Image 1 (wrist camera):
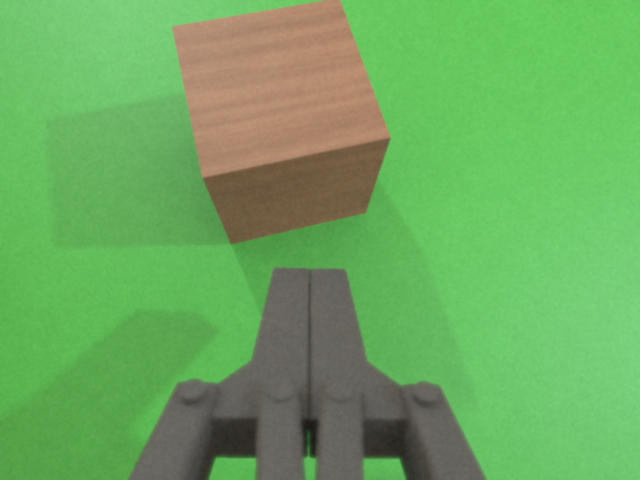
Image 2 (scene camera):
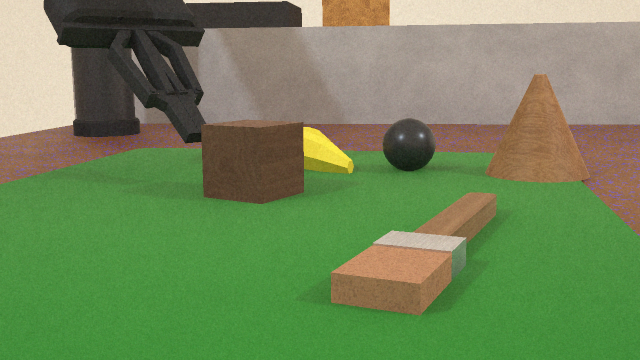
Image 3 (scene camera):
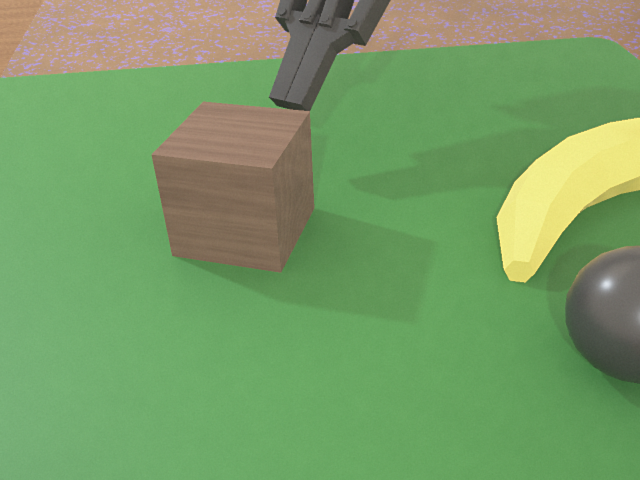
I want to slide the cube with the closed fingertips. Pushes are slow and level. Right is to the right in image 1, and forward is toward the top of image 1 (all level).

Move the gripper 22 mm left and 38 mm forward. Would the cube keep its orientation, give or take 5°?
No.

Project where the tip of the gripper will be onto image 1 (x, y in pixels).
[236, 158]

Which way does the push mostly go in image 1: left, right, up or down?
up

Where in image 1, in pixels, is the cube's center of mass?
[280, 131]
